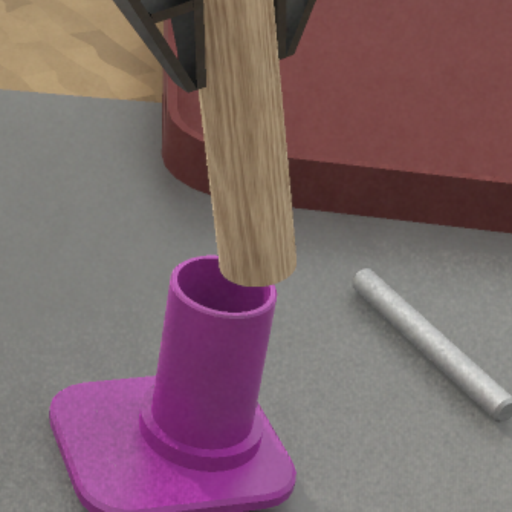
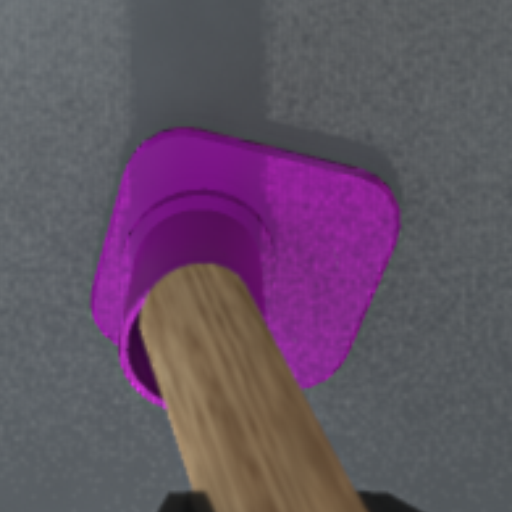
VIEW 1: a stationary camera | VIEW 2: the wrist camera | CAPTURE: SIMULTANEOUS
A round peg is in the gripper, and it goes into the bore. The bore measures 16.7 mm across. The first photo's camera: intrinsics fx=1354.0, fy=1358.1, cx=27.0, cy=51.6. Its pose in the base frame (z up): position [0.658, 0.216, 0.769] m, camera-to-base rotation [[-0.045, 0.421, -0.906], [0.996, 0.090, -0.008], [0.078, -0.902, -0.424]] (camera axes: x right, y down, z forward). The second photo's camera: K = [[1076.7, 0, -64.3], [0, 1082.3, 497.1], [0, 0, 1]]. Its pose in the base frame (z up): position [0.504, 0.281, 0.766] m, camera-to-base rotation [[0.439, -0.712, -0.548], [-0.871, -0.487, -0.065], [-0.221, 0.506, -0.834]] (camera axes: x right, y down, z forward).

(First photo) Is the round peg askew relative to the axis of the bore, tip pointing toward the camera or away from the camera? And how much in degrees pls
4° away
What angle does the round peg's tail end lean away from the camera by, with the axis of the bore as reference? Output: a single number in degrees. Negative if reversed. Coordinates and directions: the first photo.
-4
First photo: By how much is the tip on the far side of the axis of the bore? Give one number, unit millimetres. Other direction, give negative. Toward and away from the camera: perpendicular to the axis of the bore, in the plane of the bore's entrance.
-6.2
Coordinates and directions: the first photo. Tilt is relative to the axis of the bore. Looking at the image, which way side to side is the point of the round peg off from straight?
Right
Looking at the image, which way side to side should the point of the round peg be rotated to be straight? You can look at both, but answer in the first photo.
Left
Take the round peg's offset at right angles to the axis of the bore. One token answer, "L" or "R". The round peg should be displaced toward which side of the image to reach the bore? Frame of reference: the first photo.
L
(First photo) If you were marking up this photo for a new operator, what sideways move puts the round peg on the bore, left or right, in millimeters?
Left, 5.2 mm
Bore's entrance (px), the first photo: (223, 284)
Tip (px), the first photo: (258, 263)
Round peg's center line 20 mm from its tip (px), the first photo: (247, 163)
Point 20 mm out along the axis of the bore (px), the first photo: (239, 187)
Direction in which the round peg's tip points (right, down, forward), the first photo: [0.16, 0.89, 0.43]
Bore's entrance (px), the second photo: (191, 347)
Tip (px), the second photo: (195, 315)
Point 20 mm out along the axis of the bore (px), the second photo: (187, 415)
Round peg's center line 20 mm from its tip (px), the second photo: (233, 403)
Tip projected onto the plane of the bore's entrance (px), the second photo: (197, 287)
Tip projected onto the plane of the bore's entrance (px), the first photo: (249, 309)
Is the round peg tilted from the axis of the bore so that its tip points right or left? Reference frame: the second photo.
Left
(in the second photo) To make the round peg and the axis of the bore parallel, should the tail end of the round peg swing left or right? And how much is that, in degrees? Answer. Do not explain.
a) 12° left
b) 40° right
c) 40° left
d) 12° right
a
